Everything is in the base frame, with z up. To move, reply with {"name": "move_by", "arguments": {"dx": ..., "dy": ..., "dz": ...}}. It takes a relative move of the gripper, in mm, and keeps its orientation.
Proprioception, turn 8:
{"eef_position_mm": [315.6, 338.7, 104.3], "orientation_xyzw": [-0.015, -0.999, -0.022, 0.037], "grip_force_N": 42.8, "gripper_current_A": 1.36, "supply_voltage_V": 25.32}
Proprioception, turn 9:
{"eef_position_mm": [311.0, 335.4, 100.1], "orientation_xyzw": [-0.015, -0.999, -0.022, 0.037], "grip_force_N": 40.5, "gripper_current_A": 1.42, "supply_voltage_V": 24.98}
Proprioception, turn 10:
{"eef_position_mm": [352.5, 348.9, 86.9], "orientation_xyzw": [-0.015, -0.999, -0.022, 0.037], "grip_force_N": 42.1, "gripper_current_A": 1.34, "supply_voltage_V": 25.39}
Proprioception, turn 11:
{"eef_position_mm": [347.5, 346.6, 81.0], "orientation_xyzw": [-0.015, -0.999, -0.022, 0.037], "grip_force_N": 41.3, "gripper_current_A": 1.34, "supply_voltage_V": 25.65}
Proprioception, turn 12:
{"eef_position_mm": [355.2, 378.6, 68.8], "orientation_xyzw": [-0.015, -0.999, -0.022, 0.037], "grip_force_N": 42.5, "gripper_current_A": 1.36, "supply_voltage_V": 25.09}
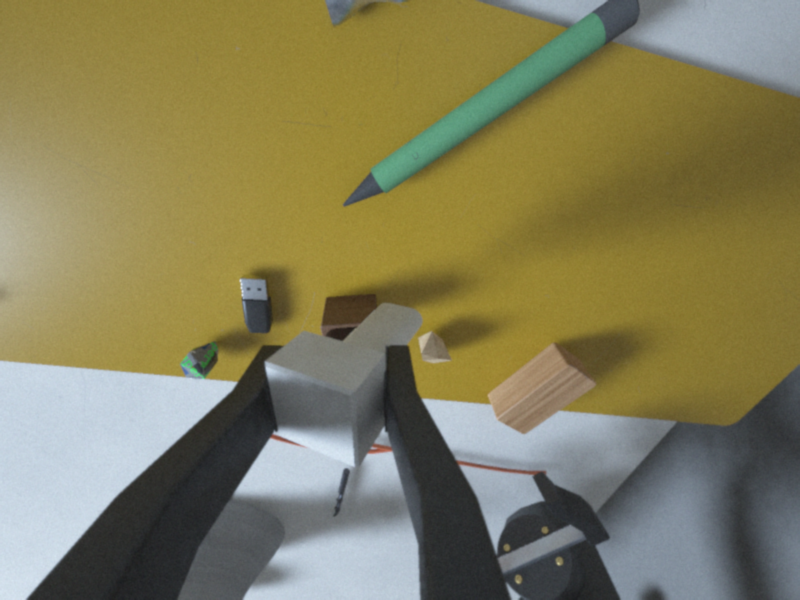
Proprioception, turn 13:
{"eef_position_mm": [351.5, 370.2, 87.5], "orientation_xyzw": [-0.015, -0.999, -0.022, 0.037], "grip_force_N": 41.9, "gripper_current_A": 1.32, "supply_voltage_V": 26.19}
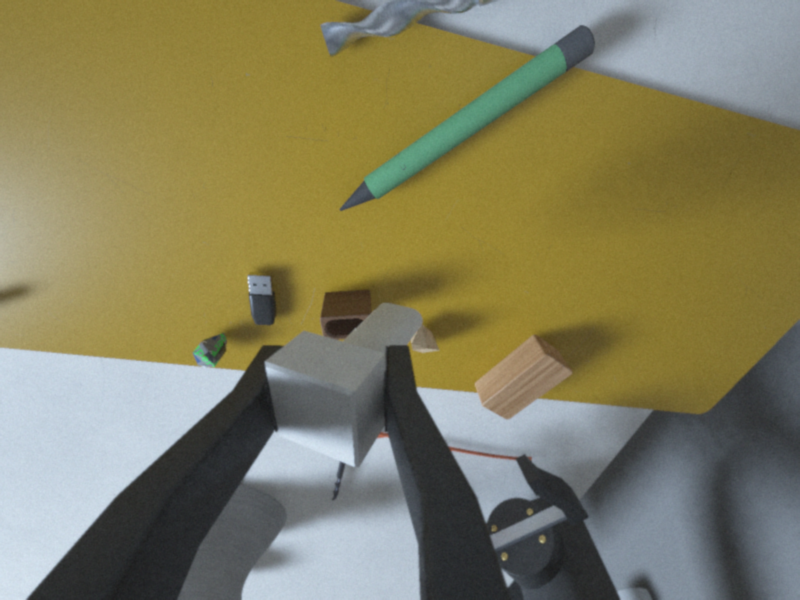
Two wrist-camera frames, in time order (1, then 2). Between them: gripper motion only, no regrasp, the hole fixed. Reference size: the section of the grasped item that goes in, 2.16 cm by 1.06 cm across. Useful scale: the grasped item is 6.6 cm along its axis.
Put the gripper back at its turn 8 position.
{"name": "move_by", "arguments": {"dx": -35.9, "dy": -31.5, "dz": 16.8}}
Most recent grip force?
41.9 N
